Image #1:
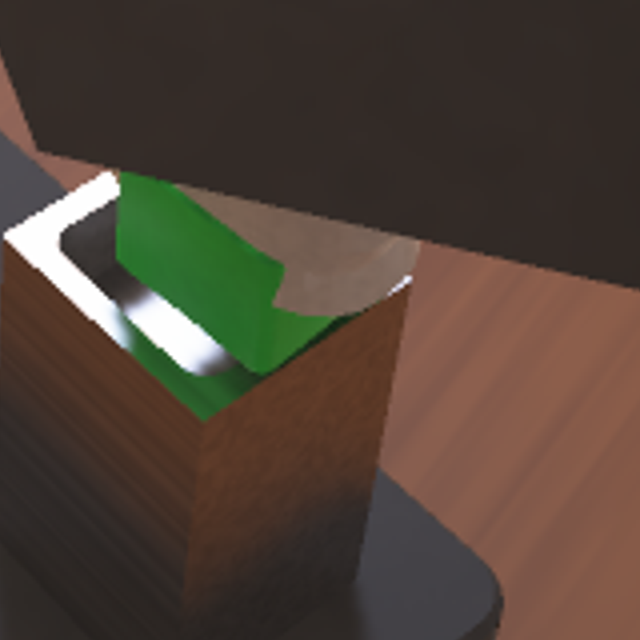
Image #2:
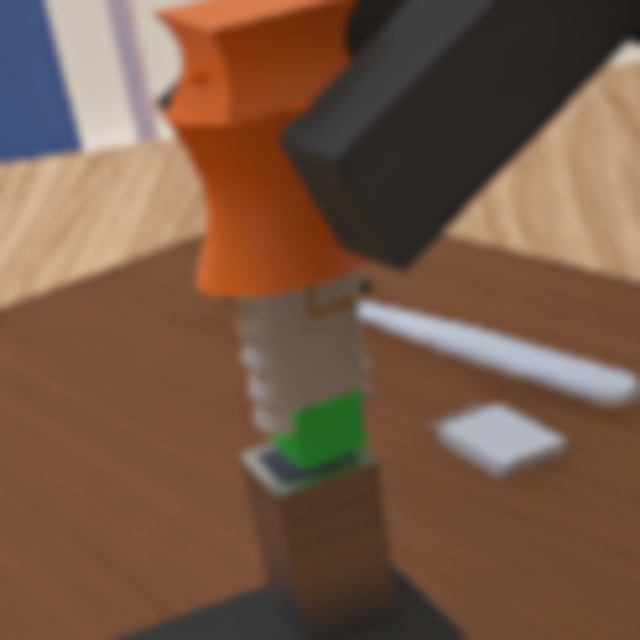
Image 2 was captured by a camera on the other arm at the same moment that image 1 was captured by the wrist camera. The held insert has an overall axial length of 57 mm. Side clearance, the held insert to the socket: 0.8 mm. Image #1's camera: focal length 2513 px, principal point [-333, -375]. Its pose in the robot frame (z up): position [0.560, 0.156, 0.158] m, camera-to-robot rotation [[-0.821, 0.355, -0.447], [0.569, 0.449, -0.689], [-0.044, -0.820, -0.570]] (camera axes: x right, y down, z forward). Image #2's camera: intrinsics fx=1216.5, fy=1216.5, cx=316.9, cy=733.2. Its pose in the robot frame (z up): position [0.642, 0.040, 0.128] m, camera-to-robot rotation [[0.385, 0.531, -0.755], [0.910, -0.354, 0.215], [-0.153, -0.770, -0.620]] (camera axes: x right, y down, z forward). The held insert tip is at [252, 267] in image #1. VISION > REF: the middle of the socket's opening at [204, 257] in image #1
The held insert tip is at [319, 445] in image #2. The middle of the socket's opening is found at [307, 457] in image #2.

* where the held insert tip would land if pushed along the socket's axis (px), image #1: [250, 276]

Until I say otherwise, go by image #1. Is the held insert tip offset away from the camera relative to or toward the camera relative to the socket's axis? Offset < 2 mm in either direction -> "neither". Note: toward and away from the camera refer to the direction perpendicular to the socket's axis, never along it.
neither
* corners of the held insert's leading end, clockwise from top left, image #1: [115, 261], [243, 164], [390, 273], [261, 378]
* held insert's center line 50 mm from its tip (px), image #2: [263, 72]
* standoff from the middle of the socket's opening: 0.8 mm

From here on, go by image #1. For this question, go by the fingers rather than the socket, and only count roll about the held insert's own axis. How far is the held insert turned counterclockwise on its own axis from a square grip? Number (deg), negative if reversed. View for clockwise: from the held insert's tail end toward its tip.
-7
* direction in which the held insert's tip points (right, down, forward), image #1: [0.08, 0.80, 0.59]
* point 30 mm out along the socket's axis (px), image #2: [271, 250]
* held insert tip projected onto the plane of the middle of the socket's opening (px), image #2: [319, 450]

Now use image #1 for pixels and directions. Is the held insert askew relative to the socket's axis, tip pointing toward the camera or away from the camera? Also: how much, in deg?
away, 2°
